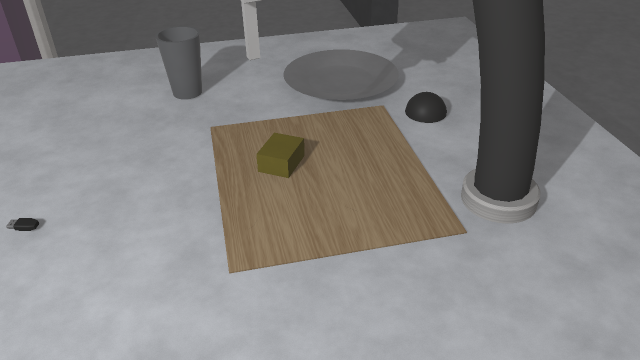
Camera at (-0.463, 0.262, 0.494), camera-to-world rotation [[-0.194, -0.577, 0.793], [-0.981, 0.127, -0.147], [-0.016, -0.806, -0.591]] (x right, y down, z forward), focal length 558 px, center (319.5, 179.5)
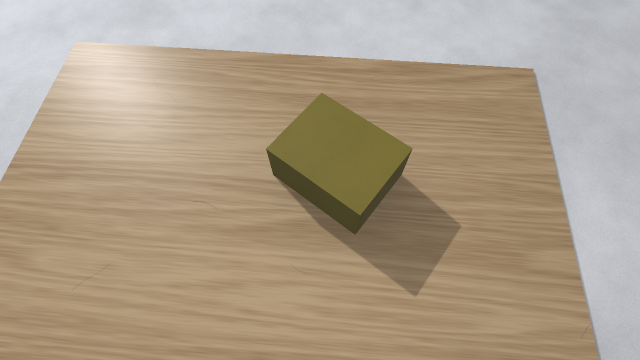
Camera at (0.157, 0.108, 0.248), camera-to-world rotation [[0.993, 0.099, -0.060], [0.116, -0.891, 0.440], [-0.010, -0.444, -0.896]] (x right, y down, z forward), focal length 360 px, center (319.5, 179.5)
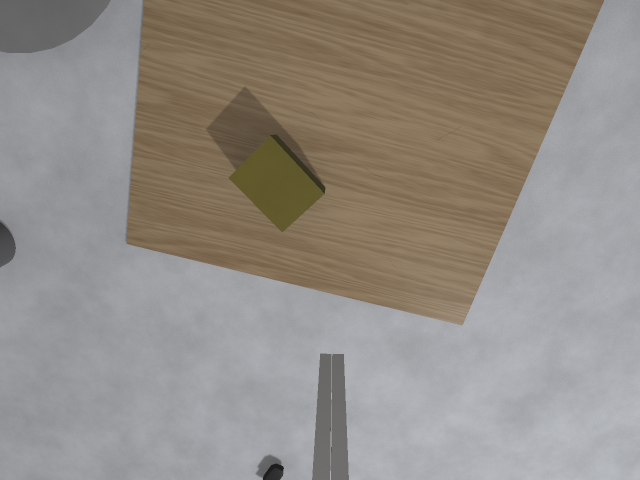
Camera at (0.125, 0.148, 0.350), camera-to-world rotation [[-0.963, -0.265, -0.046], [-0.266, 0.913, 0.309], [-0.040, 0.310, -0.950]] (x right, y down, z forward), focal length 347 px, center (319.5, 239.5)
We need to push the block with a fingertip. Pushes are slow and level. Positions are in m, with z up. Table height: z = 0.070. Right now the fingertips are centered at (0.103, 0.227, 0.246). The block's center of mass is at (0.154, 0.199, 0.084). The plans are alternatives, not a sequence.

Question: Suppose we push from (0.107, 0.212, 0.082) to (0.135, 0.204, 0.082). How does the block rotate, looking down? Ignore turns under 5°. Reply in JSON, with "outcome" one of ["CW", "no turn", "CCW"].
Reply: {"outcome": "no turn"}

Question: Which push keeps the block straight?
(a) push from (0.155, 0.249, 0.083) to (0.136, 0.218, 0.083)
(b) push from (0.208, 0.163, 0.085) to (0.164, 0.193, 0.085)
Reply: (b)

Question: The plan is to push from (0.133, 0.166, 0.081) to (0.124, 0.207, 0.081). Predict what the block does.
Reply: It slides, and turns clockwise by about 25° (seen from above).
